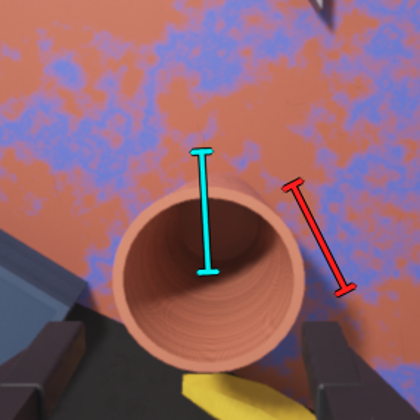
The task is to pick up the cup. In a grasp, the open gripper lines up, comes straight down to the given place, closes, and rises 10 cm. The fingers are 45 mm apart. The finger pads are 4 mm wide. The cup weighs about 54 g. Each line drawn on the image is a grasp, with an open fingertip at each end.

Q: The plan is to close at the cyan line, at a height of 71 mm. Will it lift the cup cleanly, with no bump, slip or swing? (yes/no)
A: yes
